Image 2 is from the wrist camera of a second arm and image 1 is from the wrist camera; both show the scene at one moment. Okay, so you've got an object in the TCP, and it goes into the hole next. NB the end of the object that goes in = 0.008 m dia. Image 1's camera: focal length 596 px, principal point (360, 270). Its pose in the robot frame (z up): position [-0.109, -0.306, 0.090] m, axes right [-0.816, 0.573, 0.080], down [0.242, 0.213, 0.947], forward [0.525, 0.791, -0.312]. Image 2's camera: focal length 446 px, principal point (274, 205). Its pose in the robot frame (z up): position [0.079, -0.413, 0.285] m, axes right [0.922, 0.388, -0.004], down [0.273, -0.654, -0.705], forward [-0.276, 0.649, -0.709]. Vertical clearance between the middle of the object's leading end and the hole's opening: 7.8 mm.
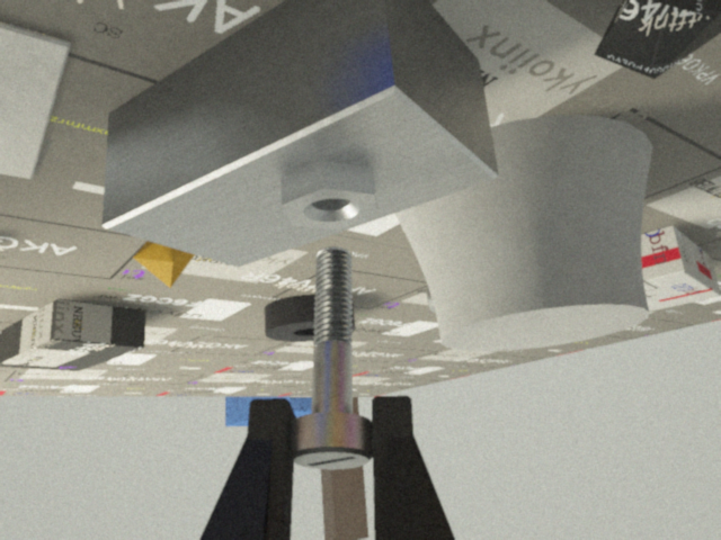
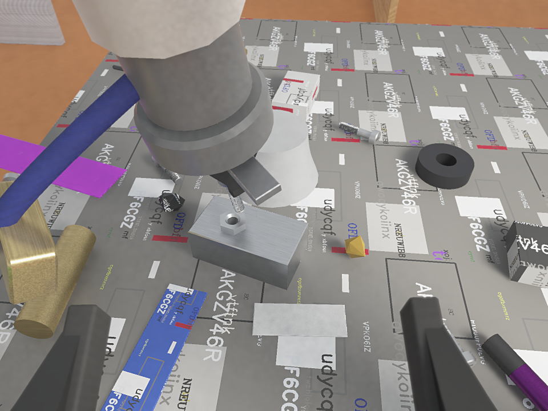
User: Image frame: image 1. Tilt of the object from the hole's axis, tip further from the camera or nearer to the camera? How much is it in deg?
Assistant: Further, 12 deg
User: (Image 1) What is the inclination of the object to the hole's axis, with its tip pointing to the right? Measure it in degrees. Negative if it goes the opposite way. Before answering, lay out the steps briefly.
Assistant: Tip at (334, 255)
30 mm back along its center line: (332, 387)
If it were straight, that would be at (343, 394)
The difference has a component of 10.8 px to the left
At about 5.06 px/mm, that's 10.8 / 5.06 = 2.1 mm
Its back end leans asin(2.1 / 30) = 4° that way, so its tip points to the right
So: +4
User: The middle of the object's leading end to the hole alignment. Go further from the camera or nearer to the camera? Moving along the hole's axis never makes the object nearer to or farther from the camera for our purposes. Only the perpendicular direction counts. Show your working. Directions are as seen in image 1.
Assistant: Image 1: tip at (334, 255), hole at (331, 210)
Image 2: tip at (239, 208), hole at (232, 219)
Let g be the gap along the axis, d the offset away from image 1's camera, and s the offset to the right in image 1
s ≈ -0.1 mm
In image 1 it looks 9.8 mm out along the axis: 0.91 g + 0.41 d = 9.8
In image 2 it looks 6.0 mm across the axis (right is positive): 0.92 d - 0.39 s = 6.0
Solving: g = 7.8 mm, d = 6.5 mm
So: Nearer
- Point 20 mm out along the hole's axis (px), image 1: (337, 301)
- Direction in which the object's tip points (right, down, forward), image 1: [-0.01, -0.86, 0.50]
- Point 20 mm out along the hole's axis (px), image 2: (230, 200)
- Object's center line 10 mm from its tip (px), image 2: (236, 201)
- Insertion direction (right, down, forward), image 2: [0.00, 0.71, 0.71]
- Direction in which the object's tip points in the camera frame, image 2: [0.14, 0.57, 0.81]
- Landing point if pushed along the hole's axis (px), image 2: (240, 216)
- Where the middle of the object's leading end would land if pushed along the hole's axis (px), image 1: (331, 222)
